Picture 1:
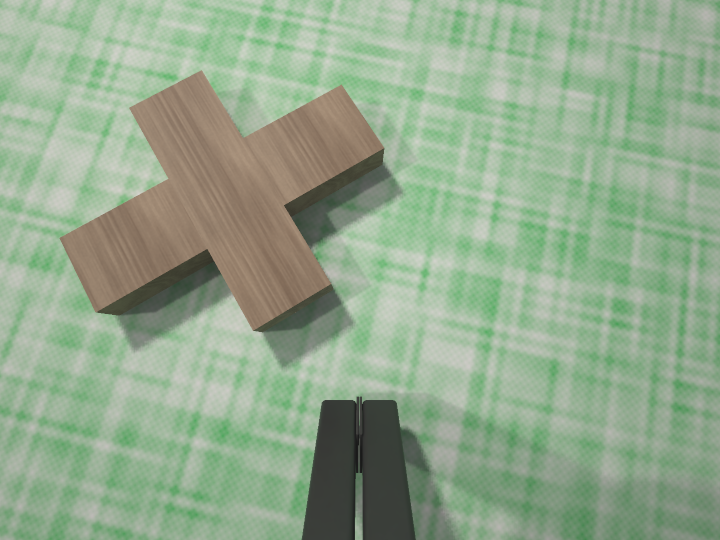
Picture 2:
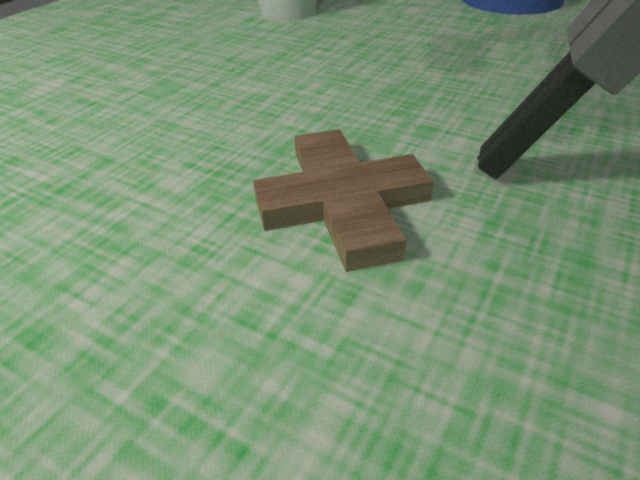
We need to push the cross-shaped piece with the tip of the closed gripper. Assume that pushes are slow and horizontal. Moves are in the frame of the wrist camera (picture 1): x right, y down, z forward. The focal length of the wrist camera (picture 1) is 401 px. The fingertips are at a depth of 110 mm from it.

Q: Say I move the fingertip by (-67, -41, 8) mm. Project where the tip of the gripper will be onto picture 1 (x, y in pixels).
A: (130, 263)

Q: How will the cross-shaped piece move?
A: It slides, and turns clockwise by about 40° (seen from above).

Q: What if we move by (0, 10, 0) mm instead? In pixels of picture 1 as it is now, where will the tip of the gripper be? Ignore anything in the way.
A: (359, 450)
